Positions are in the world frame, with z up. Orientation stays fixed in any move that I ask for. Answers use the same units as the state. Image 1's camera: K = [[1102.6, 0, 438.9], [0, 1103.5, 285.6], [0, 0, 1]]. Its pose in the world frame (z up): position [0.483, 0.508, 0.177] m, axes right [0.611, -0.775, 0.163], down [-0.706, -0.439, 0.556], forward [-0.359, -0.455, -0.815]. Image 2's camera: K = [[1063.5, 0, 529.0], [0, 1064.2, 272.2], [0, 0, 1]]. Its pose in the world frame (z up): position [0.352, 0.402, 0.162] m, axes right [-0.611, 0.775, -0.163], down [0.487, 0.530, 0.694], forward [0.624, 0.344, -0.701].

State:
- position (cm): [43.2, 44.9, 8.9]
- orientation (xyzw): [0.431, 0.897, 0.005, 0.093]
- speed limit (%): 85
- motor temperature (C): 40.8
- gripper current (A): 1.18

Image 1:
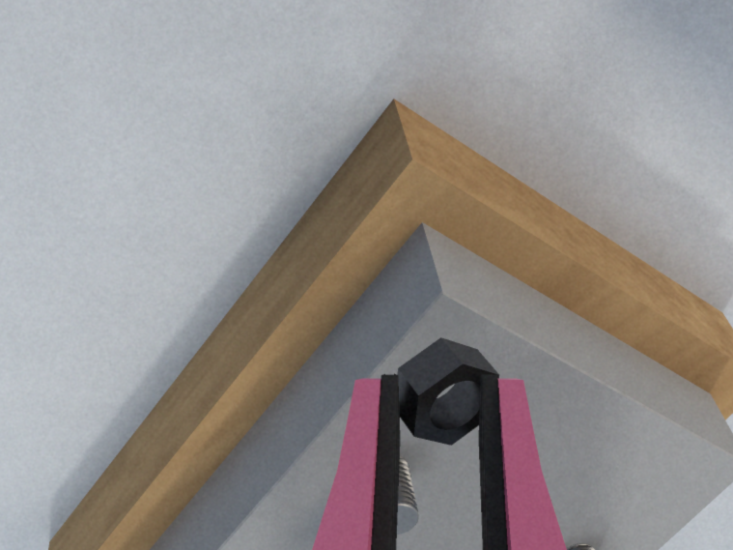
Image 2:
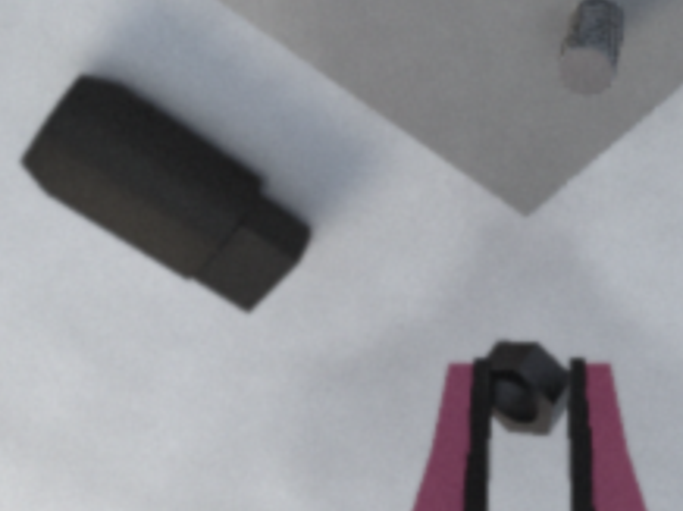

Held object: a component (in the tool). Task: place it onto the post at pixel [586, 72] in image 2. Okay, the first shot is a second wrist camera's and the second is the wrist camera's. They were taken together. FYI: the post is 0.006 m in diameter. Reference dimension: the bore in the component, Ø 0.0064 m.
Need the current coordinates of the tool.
[43.2, 44.9, 8.9]
